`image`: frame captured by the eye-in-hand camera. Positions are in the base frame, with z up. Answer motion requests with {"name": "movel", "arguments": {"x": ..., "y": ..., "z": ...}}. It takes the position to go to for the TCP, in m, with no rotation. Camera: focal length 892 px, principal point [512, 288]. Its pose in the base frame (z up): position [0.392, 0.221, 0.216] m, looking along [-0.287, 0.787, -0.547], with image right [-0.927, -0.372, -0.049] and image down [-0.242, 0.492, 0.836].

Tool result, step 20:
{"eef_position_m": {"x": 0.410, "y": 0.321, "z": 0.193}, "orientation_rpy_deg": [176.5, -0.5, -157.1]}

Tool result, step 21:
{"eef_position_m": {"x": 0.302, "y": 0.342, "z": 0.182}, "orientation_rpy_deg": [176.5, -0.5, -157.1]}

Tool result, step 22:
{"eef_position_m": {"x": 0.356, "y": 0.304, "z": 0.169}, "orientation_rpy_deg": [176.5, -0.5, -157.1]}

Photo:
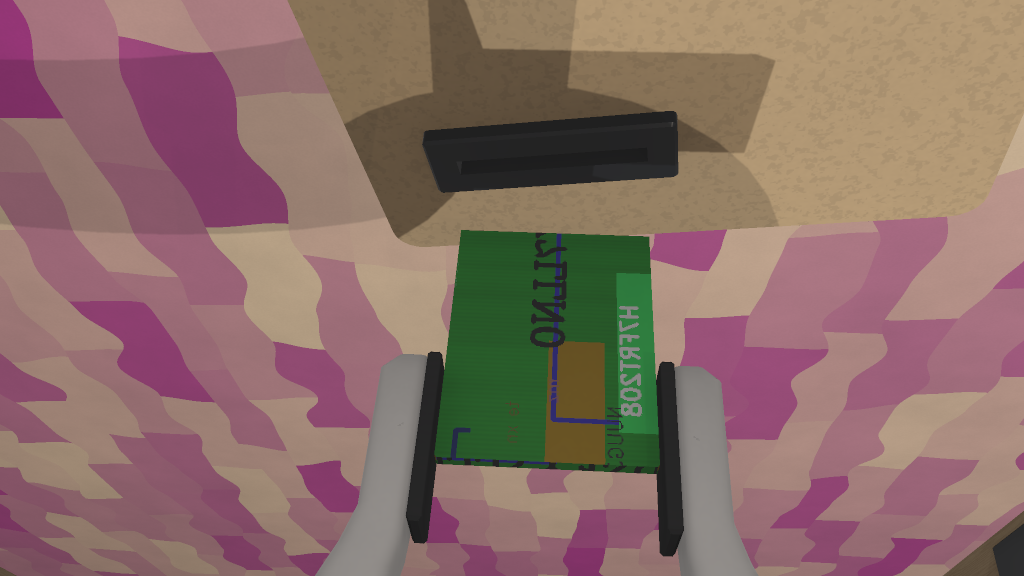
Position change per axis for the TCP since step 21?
{"x": 0.054, "y": -0.038, "z": -0.013}

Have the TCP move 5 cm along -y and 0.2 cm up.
{"name": "movel", "arguments": {"x": 0.356, "y": 0.254, "z": 0.171}}

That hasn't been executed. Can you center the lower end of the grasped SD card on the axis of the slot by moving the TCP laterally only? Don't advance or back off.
{"name": "movel", "arguments": {"x": 0.359, "y": 0.299, "z": 0.169}}

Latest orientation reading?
[176.5, -0.5, -157.1]
